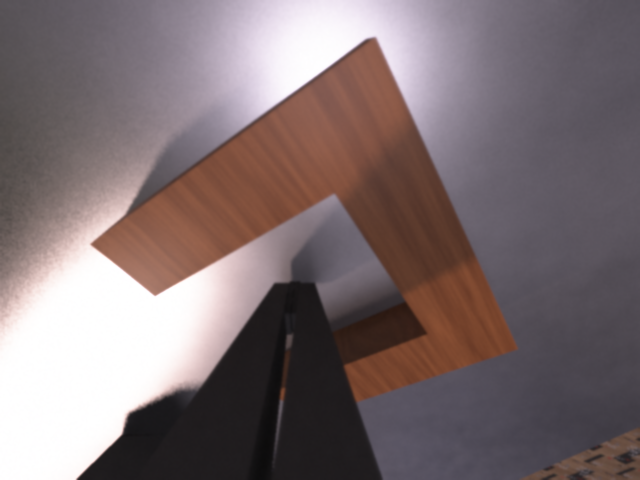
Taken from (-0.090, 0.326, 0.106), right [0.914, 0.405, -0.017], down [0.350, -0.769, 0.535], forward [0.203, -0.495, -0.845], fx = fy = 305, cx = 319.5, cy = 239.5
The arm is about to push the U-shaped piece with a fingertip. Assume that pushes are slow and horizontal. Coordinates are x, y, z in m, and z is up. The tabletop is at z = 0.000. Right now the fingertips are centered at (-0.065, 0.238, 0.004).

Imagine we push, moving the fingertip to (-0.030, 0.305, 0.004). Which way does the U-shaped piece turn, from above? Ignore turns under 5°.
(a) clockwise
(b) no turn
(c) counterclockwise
b
